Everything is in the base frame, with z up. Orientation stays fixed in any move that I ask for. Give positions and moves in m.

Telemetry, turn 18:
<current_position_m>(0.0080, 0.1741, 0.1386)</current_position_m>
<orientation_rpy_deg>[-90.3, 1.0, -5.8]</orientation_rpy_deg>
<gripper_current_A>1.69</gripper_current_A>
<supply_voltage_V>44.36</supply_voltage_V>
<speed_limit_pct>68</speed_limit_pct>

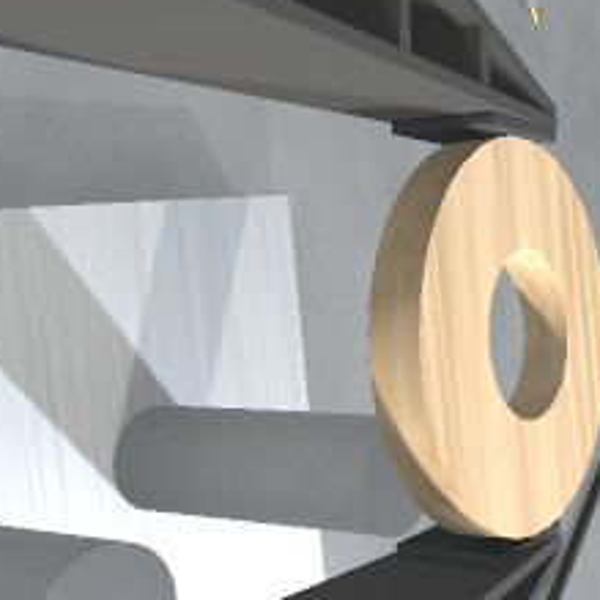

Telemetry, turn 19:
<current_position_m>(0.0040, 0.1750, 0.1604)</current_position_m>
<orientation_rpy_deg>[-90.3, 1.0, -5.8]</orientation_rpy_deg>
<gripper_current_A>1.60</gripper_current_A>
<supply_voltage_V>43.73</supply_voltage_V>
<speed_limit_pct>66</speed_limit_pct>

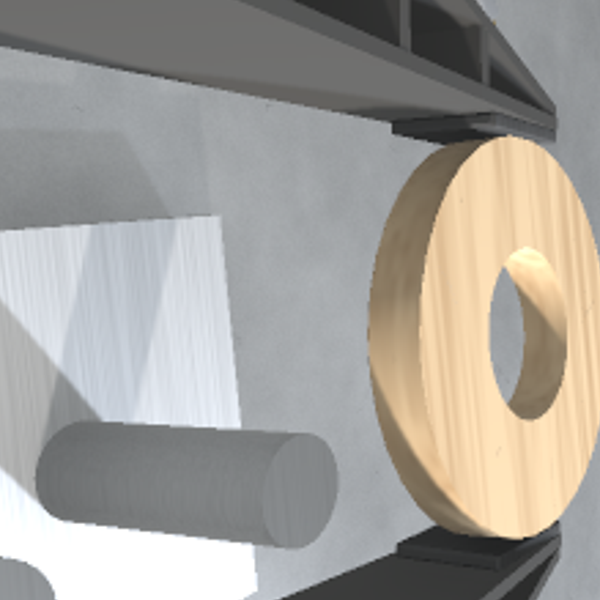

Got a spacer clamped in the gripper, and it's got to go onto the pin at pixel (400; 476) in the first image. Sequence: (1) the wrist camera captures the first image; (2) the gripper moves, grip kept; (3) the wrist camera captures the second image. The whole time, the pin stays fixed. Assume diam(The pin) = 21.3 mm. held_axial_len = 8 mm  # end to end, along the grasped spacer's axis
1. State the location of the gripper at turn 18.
(0.0080, 0.1741, 0.1386)
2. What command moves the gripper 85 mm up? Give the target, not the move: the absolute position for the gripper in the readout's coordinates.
(0.0040, 0.1750, 0.2454)
